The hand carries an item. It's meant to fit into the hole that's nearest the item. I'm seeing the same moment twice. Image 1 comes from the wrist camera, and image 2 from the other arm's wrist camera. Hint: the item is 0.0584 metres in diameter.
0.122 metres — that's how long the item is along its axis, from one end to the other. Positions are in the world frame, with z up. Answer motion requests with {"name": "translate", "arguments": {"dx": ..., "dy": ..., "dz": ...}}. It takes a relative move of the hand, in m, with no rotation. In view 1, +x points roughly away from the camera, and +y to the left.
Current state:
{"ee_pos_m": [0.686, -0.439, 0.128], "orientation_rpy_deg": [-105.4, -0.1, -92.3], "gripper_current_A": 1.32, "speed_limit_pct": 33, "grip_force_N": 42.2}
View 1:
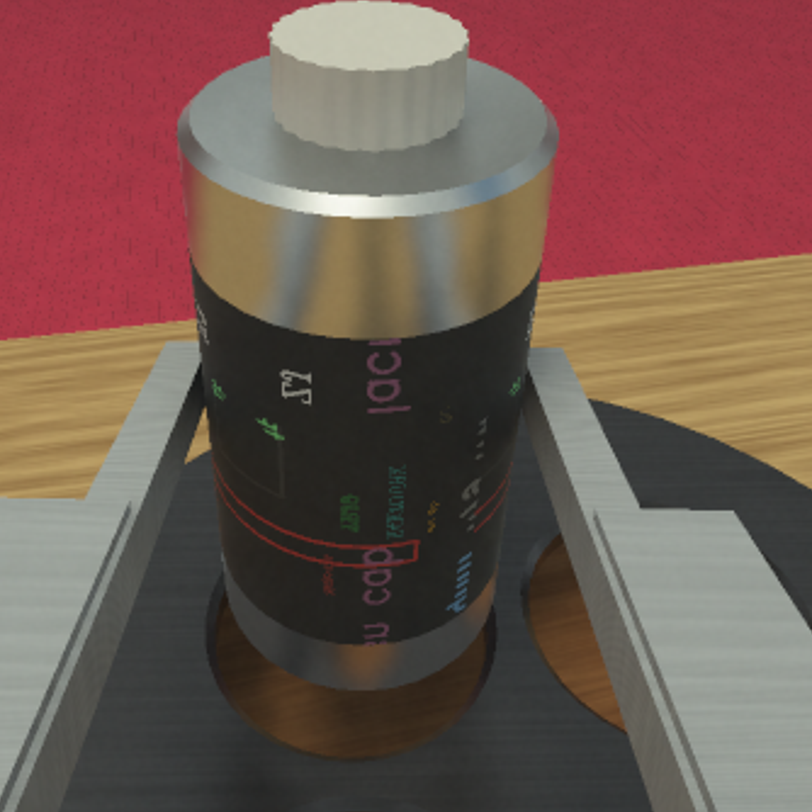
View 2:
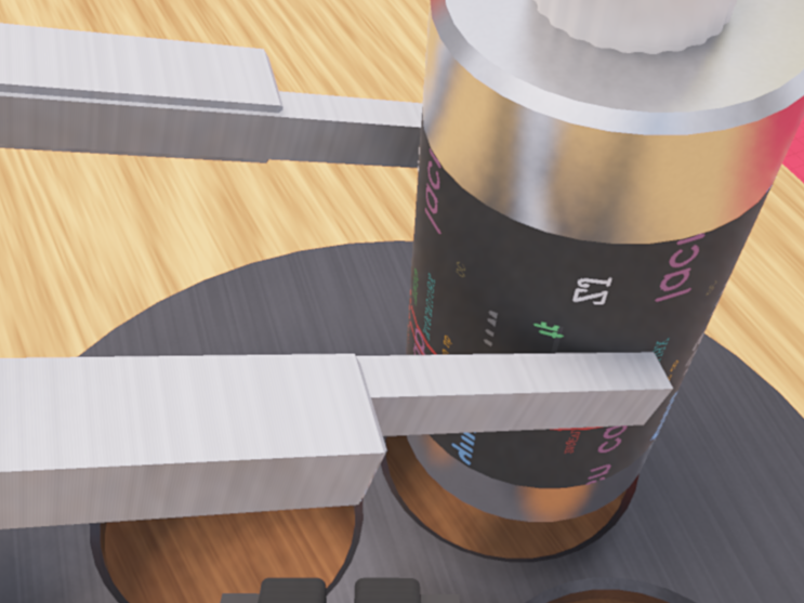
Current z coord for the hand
0.128
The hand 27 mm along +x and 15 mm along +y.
{"name": "translate", "arguments": {"dx": 0.027, "dy": 0.015, "dz": 0.000}}
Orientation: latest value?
[-105.4, -0.1, -92.3]
